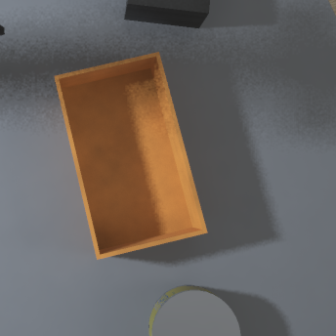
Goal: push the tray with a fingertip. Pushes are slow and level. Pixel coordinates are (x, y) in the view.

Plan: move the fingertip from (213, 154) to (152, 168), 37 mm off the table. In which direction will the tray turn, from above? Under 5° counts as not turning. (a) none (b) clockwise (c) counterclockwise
b
